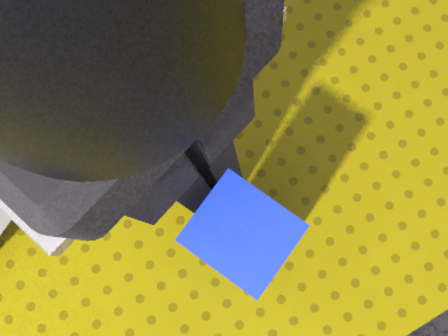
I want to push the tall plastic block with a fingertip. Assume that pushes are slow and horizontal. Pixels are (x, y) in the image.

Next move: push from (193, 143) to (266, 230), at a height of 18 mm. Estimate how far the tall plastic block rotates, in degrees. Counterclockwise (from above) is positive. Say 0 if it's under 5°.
-27
